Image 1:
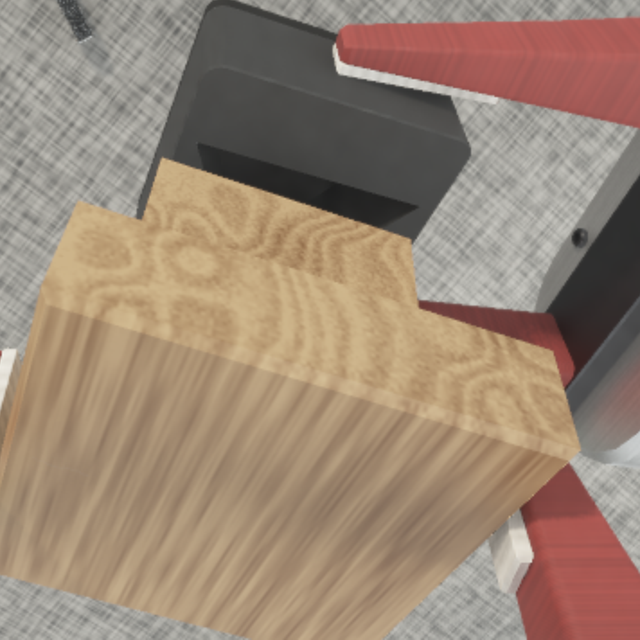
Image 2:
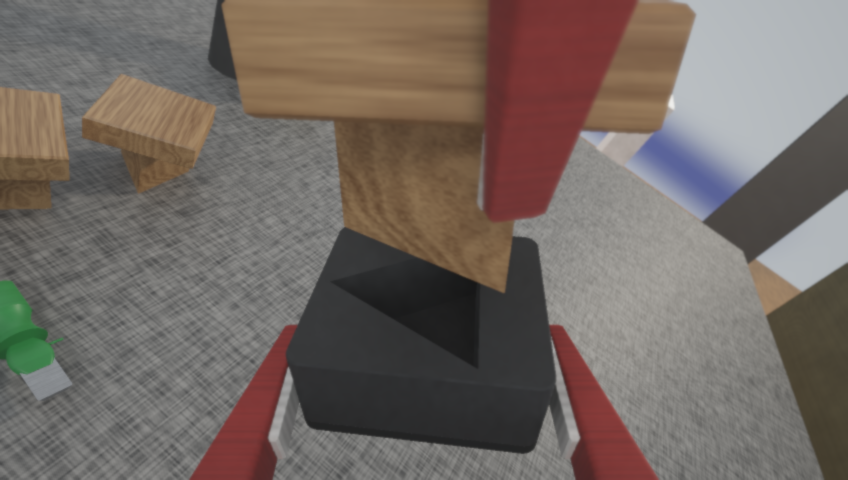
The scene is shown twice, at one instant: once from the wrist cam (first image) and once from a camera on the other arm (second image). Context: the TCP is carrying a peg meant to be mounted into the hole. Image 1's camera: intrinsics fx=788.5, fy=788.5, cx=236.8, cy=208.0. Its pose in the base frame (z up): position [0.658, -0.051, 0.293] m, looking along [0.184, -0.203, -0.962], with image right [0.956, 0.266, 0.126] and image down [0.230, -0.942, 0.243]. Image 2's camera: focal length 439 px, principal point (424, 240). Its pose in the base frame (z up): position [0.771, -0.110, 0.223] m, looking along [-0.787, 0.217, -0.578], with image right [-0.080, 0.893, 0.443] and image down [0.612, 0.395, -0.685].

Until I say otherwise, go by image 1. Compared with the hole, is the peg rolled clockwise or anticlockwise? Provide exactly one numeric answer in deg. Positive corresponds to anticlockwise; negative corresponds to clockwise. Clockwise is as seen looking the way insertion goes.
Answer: 1
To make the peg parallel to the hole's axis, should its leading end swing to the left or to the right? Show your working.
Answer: Leading end at (263, 252)
30 mm back along its center line: (247, 394)
If it were straight, that would be at (267, 399)
The difference has a component of 20.2 px to the left
At about 7.21 px/mm, that's 20.2 / 7.21 = 2.8 mm
Its rear end leans asin(2.8 / 30) = 5° that way, so its leading end points to the right
Answer: left
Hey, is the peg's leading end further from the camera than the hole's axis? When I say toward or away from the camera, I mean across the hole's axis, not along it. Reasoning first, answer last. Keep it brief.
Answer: Image 1: leading end at (263, 252), hole at (286, 225)
Image 2: leading end at (446, 232), hole at (428, 289)
Let g be the gap along the axis, d the offset away from image 1's camera, and s the offset to the right in image 1
s ≈ -4.3 mm
In image 1 it looks 4.3 mm out along the axis: 0.65 g + 0.76 d + 0.02 s = 4.3
In image 2 it looks 13.4 mm out along the axis: 0.71 g - 0.21 d - 0.67 s = 13.4
Solving: g = 13.2 mm, d = -5.5 mm
Answer: no
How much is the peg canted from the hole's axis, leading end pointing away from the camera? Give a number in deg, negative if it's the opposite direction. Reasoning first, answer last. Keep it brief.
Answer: If it were straight, the peg would be seen about 43° from end-on
It's seen about 41° from end-on
Its rear end leans 43 - 41 = 2° nearer to the camera, so its leading end points further from the camera
Answer: 2
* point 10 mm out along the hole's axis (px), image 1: (288, 262)
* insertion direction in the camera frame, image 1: [0.00, -0.64, 0.77]
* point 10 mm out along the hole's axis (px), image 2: (429, 258)
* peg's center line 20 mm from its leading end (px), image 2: (450, 150)
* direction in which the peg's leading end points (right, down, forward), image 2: [-0.01, 0.85, 0.53]
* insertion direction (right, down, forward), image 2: [0.00, 0.79, 0.61]
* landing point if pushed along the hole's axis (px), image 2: (444, 274)
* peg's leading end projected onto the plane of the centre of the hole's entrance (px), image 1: (261, 203)
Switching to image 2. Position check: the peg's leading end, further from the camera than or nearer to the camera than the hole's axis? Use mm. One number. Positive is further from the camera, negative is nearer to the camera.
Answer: 5.8
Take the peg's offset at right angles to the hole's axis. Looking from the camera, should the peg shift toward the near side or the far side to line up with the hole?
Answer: Near side
